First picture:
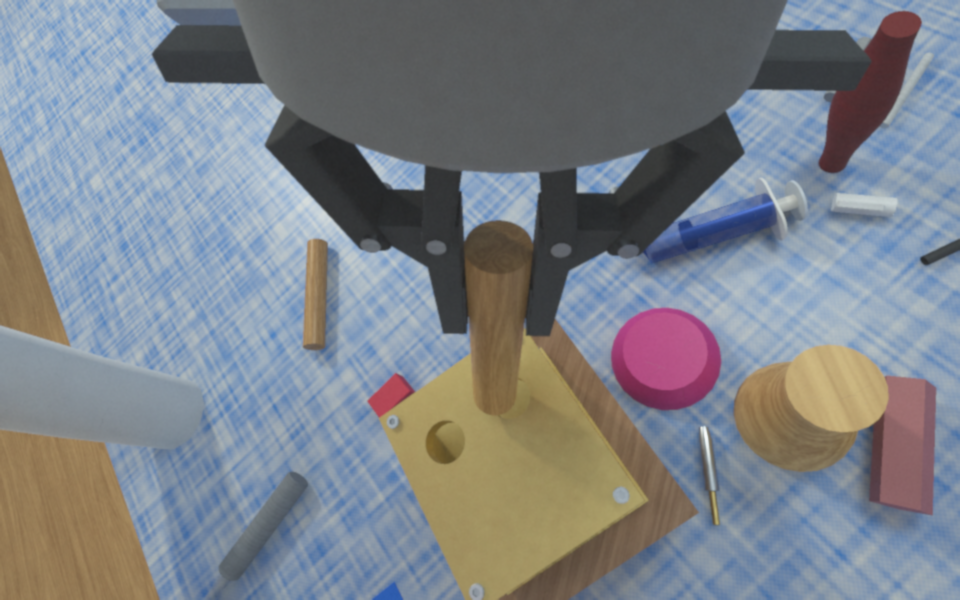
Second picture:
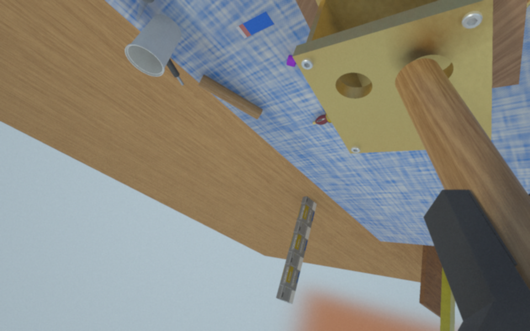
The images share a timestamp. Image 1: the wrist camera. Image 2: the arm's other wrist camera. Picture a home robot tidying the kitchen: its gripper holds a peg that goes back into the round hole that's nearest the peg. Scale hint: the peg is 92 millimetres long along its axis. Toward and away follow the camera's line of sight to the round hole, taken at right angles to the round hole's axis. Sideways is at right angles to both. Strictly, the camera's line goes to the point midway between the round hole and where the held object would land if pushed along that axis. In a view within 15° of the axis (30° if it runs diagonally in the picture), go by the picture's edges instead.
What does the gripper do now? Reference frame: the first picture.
Swing the peg's tail end 17 degrees to the left and 12 degrees toward the bottom of the picture, pivoting on its tip. Move the peg 5 mm to the right. Then push it straight in.
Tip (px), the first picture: (494, 394)
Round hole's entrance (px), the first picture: (509, 397)
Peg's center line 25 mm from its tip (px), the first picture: (495, 367)
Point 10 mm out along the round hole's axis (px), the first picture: (502, 392)
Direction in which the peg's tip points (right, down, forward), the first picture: [0.01, 0.55, 0.84]
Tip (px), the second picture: (416, 77)
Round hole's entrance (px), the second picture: (428, 71)
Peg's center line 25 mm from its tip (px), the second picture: (440, 118)
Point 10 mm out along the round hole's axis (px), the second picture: (427, 89)
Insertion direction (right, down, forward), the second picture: [0.30, -0.86, 0.42]
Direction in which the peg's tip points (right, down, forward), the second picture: [0.00, -0.78, 0.63]
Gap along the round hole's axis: 5 mm
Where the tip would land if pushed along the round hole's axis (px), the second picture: (417, 69)
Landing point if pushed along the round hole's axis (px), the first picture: (498, 396)
